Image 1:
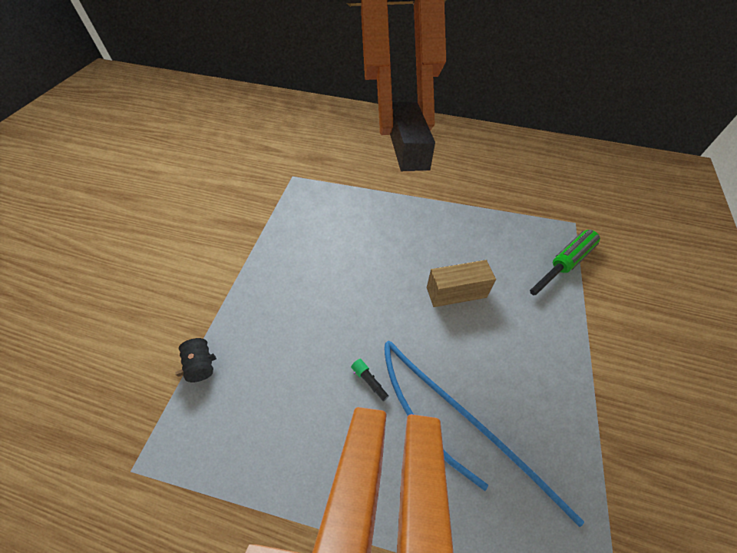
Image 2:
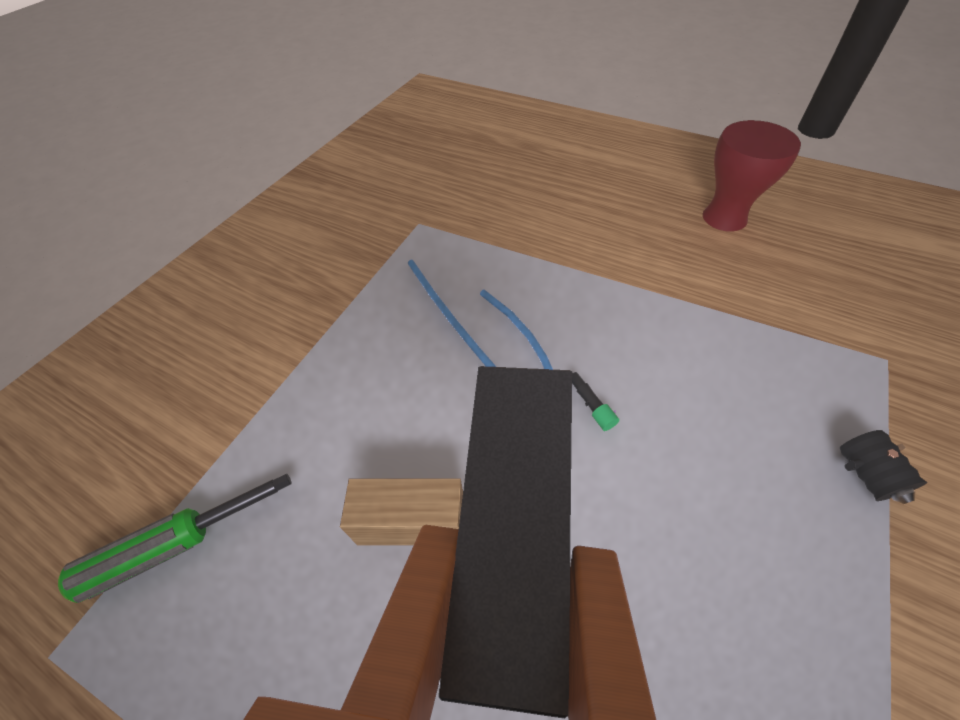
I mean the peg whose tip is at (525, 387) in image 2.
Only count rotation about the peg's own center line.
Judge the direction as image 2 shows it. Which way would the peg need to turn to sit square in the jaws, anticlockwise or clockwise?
clockwise
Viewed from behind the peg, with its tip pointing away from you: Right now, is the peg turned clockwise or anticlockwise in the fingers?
anticlockwise
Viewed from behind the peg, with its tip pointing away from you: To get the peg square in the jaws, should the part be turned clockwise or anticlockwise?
clockwise
